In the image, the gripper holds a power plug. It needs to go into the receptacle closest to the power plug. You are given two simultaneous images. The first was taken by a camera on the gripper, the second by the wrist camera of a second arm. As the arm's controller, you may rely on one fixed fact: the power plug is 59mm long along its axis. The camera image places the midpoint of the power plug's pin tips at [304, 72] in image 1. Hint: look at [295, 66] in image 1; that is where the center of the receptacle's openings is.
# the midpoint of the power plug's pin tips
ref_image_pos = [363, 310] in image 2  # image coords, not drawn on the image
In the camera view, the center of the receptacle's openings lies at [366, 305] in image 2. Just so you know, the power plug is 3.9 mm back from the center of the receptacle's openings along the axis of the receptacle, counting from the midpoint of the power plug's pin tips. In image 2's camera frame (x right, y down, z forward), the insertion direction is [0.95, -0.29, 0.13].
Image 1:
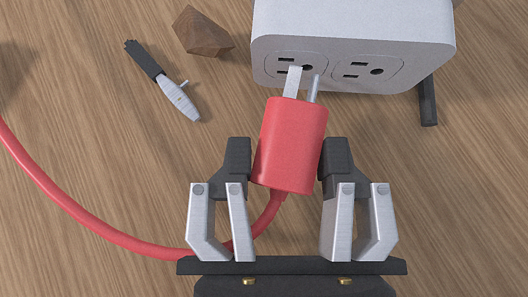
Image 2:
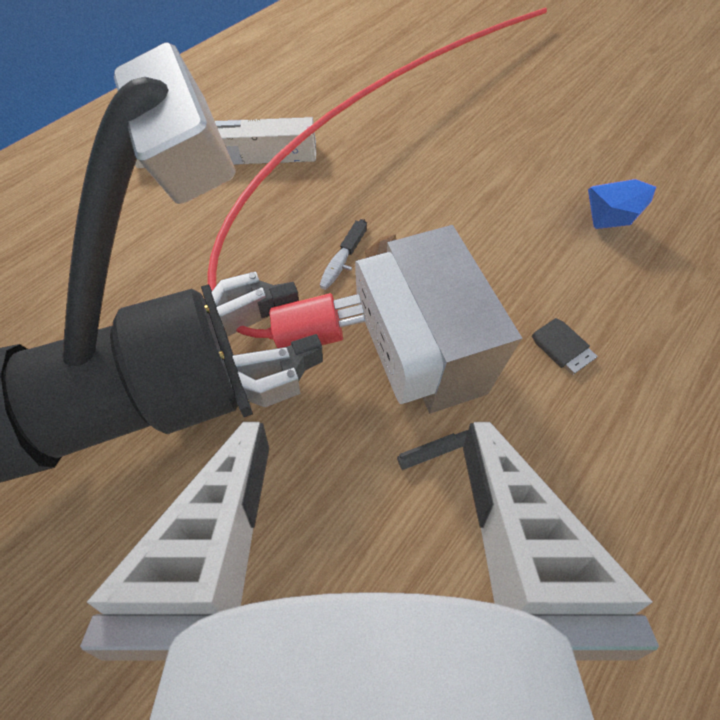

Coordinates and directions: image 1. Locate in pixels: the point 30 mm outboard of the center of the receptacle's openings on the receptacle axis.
[292, 123]
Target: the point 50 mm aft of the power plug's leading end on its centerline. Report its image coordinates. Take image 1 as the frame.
[283, 170]
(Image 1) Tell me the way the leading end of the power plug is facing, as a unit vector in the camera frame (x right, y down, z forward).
[0.22, -0.98, 0.05]
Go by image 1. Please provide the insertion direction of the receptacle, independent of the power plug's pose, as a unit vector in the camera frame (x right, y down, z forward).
[0.08, -0.98, 0.20]
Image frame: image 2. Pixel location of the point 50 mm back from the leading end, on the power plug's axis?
[289, 328]
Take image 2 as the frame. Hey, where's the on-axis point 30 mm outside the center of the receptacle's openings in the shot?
[323, 317]
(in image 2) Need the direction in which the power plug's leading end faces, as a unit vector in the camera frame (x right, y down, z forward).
[0.97, -0.23, -0.06]
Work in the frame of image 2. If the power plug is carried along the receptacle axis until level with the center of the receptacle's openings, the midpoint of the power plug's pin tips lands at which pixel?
[368, 308]
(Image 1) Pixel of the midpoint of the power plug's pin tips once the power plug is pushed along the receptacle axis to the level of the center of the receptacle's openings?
[304, 65]
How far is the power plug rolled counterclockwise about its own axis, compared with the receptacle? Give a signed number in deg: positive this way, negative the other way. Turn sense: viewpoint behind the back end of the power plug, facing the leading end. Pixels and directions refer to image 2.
-1
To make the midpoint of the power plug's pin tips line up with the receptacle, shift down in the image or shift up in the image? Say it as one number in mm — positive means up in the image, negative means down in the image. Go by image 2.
2.7
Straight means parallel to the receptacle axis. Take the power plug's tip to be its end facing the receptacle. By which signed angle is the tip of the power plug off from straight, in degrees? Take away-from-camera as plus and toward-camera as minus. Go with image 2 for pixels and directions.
-11°
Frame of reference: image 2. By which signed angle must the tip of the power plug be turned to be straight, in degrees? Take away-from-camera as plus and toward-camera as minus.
+11°
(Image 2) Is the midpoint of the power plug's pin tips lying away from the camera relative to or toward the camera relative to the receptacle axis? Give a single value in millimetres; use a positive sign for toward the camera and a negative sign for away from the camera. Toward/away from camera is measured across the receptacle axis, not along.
4.3
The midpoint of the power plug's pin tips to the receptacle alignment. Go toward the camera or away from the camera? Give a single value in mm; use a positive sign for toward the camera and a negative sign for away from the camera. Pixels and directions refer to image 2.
-4.3
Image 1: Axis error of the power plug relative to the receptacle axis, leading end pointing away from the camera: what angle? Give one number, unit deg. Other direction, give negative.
-7
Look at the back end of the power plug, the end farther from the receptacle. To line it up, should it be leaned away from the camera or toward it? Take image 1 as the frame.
Toward it
